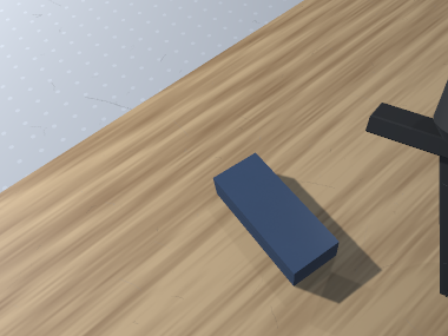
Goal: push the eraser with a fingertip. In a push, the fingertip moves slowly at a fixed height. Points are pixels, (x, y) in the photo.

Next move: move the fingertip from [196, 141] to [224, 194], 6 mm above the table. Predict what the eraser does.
It slides, and turns counterclockwise by about 5° (seen from above).
